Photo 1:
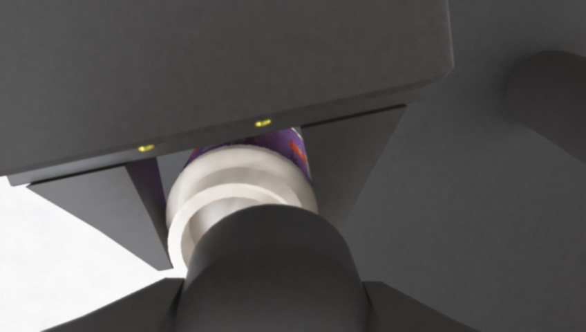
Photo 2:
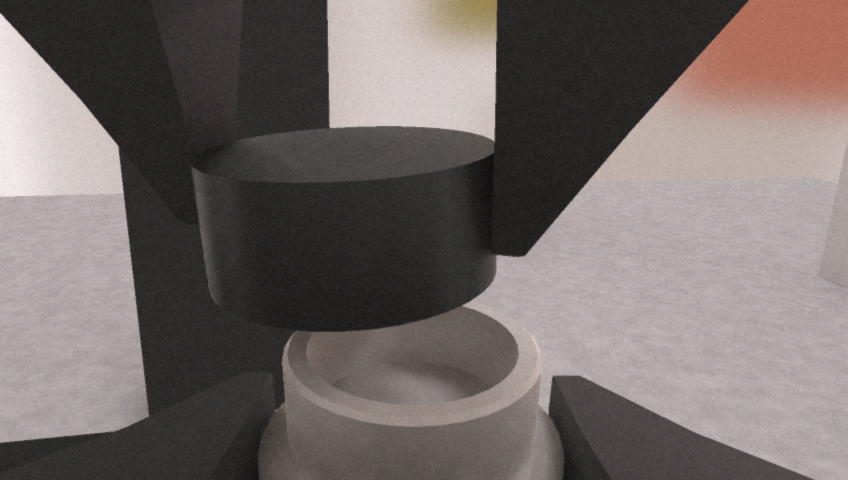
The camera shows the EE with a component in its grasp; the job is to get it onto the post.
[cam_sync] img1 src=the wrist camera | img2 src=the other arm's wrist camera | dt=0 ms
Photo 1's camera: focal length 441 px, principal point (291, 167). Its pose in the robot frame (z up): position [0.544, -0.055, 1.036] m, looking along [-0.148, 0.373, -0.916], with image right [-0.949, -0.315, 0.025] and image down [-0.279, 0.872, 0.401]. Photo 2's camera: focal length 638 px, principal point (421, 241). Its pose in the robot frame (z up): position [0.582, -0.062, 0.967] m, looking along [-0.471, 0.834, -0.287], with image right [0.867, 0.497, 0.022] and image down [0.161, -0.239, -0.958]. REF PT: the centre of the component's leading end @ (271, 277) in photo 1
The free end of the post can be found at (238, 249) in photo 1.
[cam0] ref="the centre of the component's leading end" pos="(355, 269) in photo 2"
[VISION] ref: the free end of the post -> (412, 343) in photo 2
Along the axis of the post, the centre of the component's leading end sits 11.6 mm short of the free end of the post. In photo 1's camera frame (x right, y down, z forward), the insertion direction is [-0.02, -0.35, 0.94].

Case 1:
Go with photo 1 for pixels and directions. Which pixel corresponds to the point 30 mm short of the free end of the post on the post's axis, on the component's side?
(226, 312)
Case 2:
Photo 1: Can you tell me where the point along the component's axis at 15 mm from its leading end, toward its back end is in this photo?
(273, 312)
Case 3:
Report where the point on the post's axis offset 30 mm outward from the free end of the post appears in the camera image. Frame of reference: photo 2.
(415, 172)
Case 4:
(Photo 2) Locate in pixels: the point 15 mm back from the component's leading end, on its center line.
(349, 184)
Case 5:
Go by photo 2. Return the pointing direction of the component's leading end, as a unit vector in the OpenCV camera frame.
[0.03, 0.95, 0.32]
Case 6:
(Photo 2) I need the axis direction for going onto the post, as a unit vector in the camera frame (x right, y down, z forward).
[-0.02, 0.94, 0.34]
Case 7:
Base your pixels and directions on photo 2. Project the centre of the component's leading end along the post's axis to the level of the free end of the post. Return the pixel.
(357, 329)
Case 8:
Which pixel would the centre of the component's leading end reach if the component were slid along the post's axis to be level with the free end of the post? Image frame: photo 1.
(272, 256)
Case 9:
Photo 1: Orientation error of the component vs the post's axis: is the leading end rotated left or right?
Left
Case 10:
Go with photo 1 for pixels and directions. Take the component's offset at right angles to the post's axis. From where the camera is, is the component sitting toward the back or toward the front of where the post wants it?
back
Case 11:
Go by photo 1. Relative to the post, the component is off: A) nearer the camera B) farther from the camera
B
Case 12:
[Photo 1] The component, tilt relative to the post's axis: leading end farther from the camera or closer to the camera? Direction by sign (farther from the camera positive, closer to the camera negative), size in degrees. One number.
-0.4
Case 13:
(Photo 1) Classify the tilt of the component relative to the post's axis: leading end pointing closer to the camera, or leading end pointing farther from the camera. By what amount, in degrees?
0.4° closer
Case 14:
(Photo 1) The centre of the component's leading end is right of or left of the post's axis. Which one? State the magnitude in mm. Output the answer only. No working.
11 mm right
